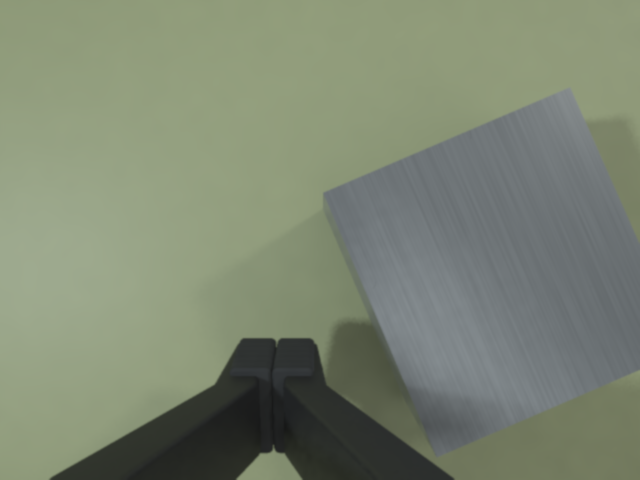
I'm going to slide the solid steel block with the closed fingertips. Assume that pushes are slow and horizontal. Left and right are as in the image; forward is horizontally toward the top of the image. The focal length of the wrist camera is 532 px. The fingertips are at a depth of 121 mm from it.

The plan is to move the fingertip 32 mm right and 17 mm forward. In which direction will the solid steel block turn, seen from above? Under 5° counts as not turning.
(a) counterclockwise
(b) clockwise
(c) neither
c

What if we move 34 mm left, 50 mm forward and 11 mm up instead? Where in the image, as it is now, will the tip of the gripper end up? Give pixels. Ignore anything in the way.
(111, 148)

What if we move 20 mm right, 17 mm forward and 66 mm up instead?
(415, 358)

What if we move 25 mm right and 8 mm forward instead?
(385, 341)
